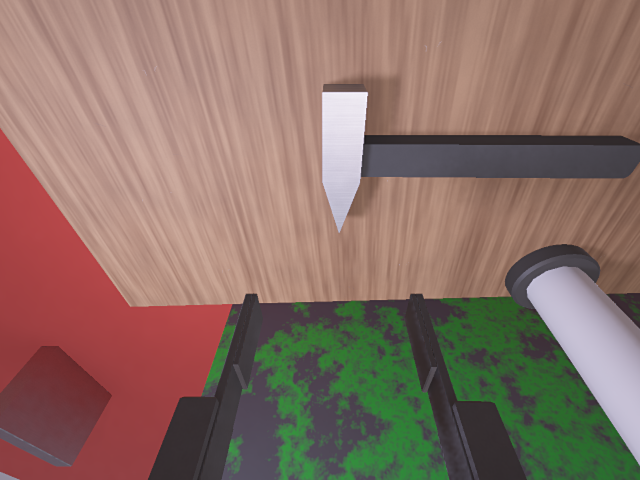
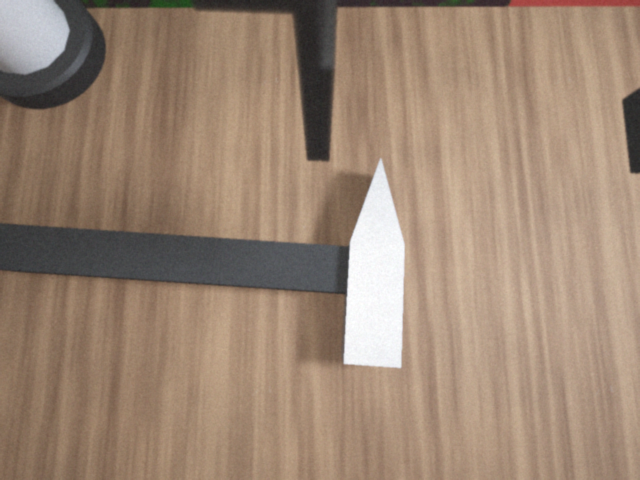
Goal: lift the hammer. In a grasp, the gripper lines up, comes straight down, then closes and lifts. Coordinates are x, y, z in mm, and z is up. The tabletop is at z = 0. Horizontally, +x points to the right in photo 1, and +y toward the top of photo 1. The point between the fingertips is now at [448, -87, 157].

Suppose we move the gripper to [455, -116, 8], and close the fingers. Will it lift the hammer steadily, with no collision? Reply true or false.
false

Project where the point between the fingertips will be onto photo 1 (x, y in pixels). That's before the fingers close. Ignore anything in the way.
[338, 207]

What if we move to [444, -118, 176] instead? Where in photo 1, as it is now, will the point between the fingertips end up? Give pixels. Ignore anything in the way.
[324, 370]

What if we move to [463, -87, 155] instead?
[362, 303]
